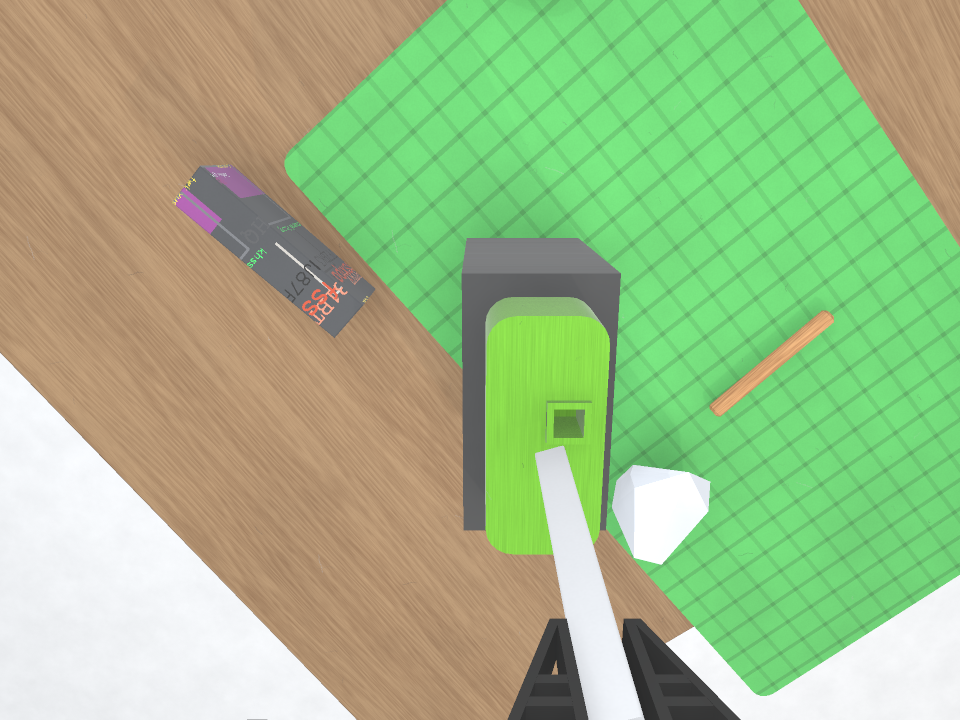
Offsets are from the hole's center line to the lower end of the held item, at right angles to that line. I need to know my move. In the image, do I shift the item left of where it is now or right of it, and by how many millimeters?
Right of it, 8.6 mm

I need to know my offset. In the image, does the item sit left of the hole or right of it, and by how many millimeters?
Left of it, 8.6 mm

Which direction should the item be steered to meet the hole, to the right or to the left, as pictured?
It should be steered to the right.

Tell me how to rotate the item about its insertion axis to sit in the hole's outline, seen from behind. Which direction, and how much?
Clockwise, 17 degrees

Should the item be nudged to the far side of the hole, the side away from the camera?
No

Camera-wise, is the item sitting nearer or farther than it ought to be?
farther

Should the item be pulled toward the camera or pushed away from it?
pulled

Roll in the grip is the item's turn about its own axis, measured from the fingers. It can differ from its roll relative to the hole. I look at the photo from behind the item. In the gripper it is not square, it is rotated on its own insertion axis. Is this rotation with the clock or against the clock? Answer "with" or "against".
against

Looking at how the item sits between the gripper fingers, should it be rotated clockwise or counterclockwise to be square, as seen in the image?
Clockwise

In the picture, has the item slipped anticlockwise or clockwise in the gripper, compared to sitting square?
anticlockwise
